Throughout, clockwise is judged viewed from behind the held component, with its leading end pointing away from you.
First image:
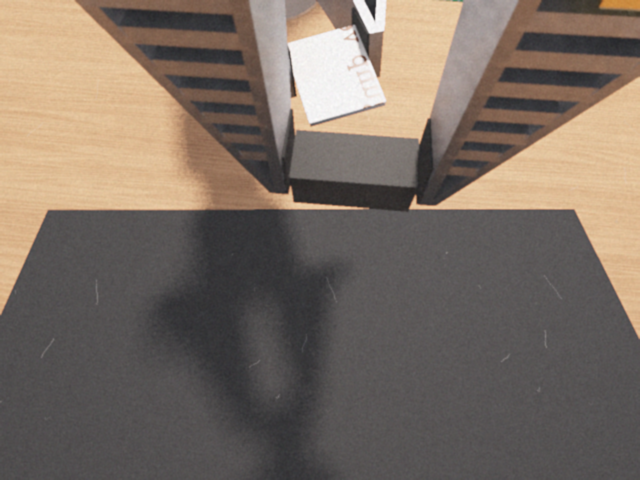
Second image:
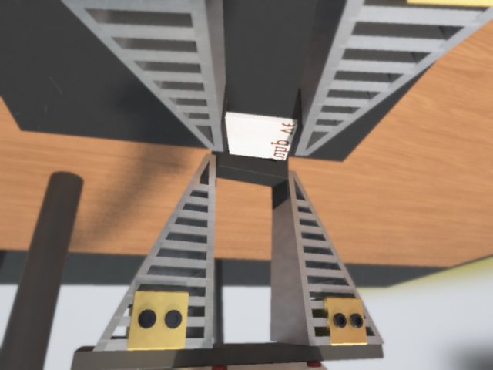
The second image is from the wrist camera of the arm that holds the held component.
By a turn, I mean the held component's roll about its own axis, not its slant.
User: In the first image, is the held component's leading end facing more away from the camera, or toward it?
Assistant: toward
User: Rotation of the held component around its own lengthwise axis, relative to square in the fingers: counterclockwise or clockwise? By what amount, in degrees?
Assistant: clockwise, 4°
